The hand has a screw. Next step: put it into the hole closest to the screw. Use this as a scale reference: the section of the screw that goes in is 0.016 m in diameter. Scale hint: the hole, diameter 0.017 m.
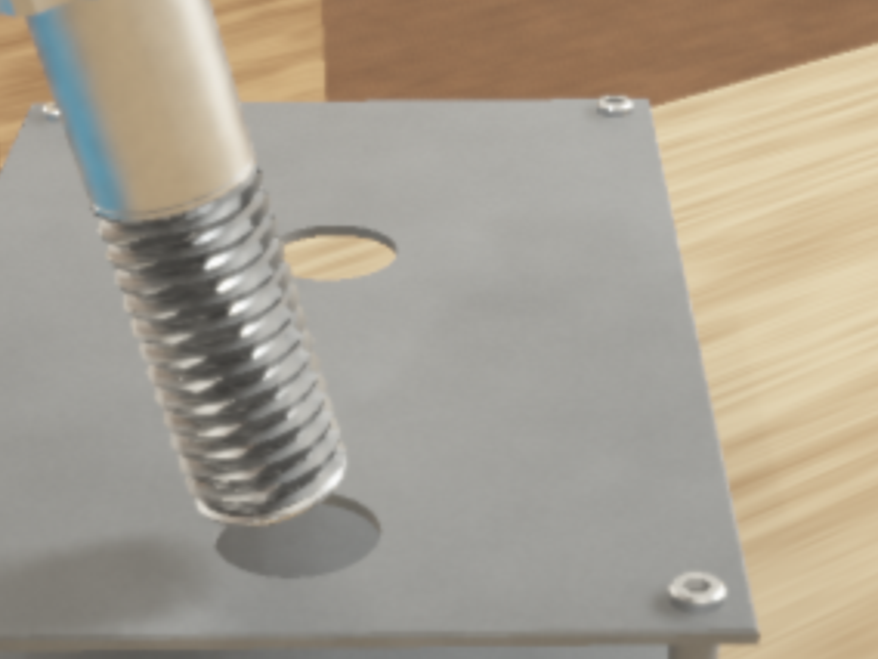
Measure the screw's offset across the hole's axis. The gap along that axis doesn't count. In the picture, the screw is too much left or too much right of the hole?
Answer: Too much left
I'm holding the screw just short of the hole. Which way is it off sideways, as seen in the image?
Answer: Left.
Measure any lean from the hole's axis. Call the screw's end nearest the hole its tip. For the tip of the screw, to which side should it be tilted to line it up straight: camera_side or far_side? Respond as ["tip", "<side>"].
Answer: ["tip", "camera_side"]
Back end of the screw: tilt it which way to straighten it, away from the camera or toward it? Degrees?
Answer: Away from the camera, 2.3°
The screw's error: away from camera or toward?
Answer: Toward the camera.
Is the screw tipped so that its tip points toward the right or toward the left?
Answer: Its tip points toward the right.
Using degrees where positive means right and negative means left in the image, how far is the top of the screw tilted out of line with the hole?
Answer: -12.3°
